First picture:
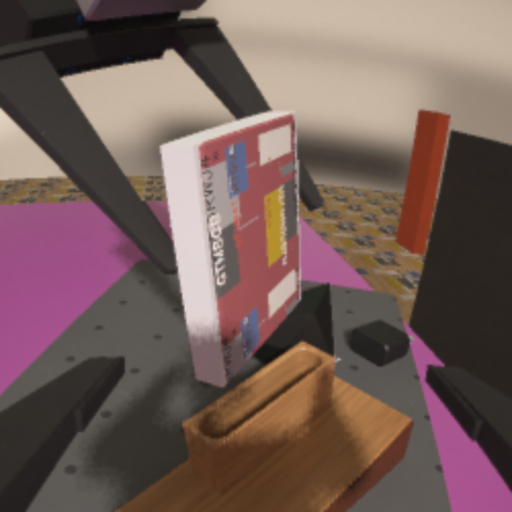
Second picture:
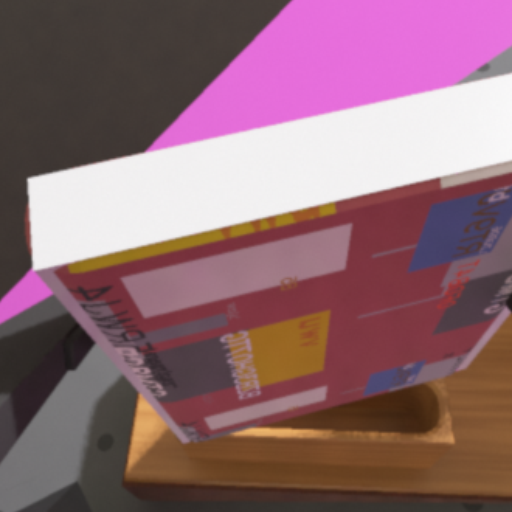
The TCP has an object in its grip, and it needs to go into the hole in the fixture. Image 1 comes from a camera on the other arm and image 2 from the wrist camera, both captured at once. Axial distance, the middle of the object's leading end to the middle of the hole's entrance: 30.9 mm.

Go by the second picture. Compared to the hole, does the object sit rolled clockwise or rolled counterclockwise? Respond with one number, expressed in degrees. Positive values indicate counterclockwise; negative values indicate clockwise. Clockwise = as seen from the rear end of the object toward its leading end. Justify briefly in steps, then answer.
Across its leading end, its midline runs from (177, 418) to (454, 346)
Matched to the hole, that would run from (176, 377) to (464, 385)
So it's rolled about 17° counterclockwise
Answer: 17
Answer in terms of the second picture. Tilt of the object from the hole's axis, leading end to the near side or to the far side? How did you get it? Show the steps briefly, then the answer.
If it were straight, the object would be seen about 20° from end-on
It's seen about 17° from end-on
Its rear end leans 20 - 17 = 3° to the near side, so its leading end points to the far side
Answer: far side
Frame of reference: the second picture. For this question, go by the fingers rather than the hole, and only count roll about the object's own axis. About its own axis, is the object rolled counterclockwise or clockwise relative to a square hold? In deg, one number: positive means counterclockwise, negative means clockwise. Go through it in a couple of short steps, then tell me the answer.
Across its leading end, its midline runs from (177, 418) to (454, 346)
Square in the fingers, that would run from (176, 377) to (464, 385)
So it's rolled about 17° counterclockwise
Answer: 17
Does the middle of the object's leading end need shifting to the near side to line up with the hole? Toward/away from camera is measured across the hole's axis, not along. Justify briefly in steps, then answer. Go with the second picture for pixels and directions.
The second picture: leading end at (319, 381), hole at (313, 402)
The first picture: leading end at (254, 334), hole at (264, 388)
Let g be the gap along the axis, d the offset away from the second picture's camera, and s the offset to the right in the second picture
s ≈ 0.8 mm
In the second picture it looks 5.3 mm out along the axis: 0.3 g + 0.95 d - 0.01 s = 5.3
In the first picture it looks 24.8 mm out along the axis: 0.74 g - 0.54 d - 0.41 s = 24.8
Solving: g = 30.9 mm, d = -4.2 mm
Answer: no
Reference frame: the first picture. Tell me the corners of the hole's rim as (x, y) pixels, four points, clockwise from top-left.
(191, 422), (303, 345), (327, 358), (215, 441)
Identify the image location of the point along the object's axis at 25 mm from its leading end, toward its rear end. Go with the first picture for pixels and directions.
(251, 285)
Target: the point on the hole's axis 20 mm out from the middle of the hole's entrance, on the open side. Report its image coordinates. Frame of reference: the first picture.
(262, 356)
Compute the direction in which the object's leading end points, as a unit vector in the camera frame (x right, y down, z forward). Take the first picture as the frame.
[0.07, 0.82, 0.57]
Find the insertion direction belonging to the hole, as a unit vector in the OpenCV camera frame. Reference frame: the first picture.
[0.05, 0.79, 0.61]
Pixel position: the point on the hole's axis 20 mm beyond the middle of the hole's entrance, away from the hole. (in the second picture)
(316, 380)
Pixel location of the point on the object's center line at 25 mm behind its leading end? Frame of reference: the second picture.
(322, 349)
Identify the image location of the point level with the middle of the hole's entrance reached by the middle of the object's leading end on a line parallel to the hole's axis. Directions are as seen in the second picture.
(314, 415)
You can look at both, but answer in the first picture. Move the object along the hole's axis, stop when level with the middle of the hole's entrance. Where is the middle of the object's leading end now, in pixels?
(257, 384)
